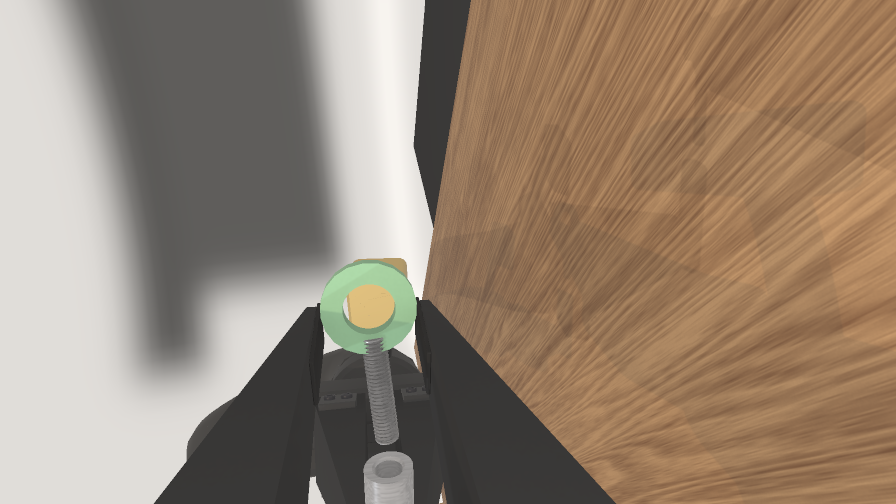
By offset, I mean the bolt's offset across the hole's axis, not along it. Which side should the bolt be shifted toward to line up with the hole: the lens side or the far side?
the far side
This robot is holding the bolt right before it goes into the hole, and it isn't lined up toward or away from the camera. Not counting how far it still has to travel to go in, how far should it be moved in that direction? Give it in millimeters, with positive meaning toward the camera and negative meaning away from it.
-1 mm
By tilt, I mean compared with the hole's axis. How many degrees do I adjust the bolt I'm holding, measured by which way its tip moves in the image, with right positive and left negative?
-5°
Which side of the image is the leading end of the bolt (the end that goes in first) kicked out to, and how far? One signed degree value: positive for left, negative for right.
-5°
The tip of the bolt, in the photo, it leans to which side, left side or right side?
right
